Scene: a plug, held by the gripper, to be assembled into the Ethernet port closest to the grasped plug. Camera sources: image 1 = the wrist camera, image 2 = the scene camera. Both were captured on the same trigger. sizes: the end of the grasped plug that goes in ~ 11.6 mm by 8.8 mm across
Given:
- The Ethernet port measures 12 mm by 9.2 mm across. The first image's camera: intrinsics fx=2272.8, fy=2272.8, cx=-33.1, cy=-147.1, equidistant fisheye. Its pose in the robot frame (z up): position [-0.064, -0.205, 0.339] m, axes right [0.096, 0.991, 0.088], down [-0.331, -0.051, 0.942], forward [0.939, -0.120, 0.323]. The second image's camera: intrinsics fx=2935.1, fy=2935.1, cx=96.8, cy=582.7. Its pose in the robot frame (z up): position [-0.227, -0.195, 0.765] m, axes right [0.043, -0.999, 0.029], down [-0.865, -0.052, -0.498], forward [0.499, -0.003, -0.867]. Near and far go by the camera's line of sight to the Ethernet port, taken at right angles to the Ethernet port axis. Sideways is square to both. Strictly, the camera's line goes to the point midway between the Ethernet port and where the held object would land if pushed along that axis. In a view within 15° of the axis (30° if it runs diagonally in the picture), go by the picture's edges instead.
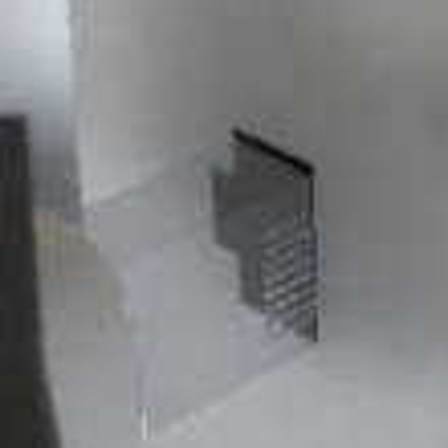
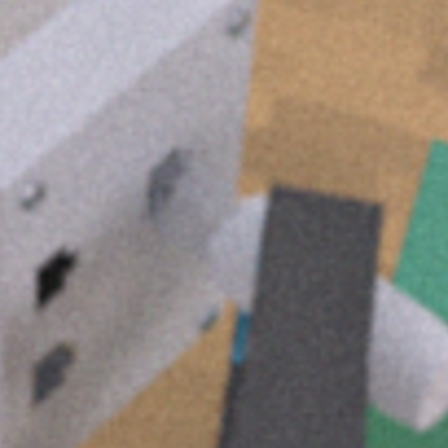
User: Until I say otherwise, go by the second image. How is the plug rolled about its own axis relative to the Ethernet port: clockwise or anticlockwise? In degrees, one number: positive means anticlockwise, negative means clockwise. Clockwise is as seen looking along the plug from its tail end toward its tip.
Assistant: -2
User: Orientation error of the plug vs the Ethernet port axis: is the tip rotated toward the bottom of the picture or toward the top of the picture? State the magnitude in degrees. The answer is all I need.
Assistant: down, 1 degree
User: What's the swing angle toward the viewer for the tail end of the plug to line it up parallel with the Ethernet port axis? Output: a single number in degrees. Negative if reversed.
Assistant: -2
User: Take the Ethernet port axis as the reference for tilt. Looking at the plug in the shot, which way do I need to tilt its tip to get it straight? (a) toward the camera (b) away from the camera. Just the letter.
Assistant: a
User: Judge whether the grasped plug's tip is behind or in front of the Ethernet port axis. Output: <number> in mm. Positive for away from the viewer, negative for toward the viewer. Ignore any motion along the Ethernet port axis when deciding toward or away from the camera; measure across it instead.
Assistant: -0.4
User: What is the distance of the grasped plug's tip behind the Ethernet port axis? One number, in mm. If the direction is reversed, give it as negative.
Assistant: -0.4
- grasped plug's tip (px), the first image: (278,241)
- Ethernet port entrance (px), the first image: (275,235)
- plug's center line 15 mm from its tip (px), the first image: (75,342)
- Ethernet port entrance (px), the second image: (162,182)
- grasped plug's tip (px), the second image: (161,186)
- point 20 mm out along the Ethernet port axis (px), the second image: (260,256)
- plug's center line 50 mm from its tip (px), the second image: (412,366)
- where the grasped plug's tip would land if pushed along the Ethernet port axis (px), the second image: (159,185)
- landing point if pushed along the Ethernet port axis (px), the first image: (282,239)
